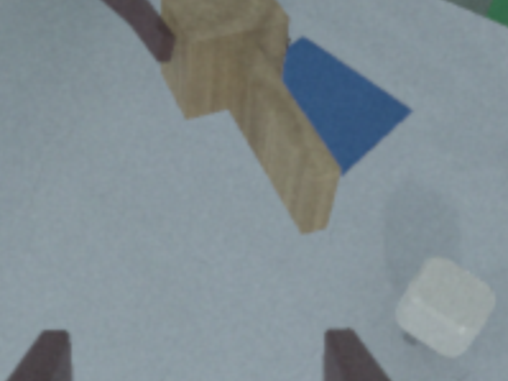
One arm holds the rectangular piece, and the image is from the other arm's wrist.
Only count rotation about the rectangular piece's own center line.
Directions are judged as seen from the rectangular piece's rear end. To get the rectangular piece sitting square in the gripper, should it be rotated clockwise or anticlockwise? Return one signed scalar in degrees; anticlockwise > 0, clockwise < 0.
+14
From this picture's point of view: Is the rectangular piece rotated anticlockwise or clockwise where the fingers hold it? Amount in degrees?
14° anticlockwise
